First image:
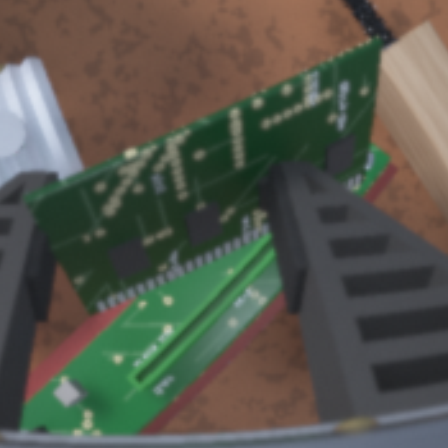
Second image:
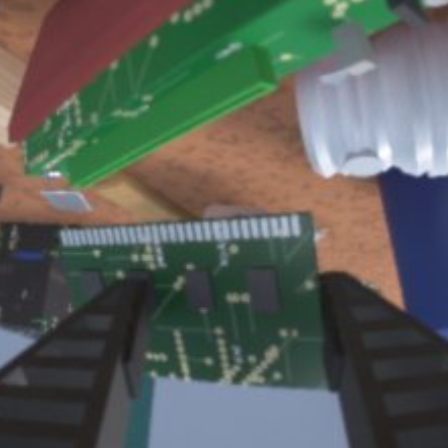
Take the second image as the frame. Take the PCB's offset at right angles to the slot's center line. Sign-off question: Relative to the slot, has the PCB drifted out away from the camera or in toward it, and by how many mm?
Out away from the camera, 4.4 mm

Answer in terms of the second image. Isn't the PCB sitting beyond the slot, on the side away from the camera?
Yes

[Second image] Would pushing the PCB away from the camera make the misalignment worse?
Yes

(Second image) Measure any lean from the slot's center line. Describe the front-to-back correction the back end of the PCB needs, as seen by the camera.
Leaning toward the camera

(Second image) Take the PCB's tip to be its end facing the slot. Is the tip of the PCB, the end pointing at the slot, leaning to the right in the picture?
No
